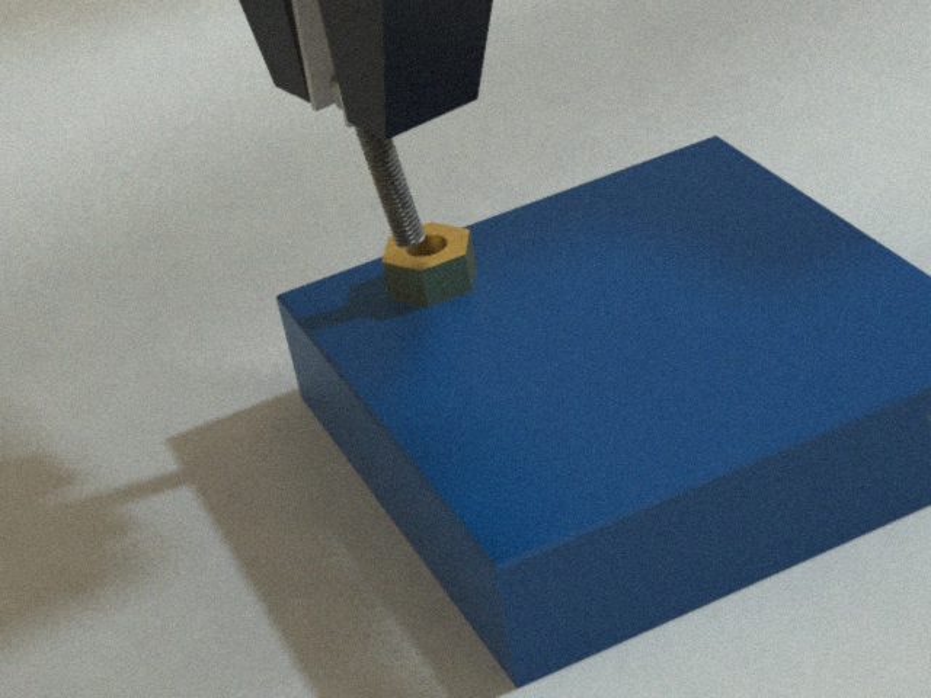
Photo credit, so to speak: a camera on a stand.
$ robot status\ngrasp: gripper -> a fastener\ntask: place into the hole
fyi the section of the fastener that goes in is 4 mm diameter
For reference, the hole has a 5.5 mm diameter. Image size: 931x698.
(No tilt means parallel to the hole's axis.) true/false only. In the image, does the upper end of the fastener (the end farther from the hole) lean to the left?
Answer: true
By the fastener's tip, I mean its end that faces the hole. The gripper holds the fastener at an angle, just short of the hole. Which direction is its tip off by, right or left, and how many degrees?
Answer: Right, 7 degrees
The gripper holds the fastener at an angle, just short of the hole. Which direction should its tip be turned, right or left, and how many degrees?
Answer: Left, 7 degrees
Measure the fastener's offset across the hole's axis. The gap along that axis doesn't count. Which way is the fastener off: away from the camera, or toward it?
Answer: toward
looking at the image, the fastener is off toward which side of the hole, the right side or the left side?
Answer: the left side
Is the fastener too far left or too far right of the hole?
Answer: left
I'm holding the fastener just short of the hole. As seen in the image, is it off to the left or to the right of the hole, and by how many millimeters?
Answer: To the left, 1.8 mm
